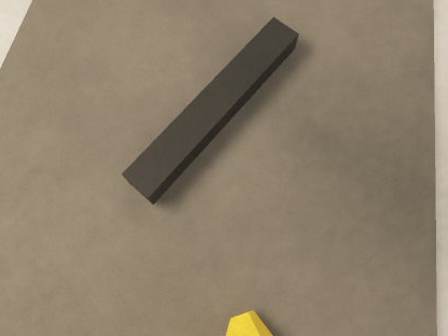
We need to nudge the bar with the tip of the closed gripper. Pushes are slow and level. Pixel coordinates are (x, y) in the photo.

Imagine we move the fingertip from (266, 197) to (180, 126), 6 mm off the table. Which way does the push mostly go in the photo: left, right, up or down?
left

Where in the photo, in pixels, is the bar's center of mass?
(217, 105)

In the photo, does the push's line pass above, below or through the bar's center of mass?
Below it

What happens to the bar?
It slides, and turns clockwise by about 20° (seen from above).
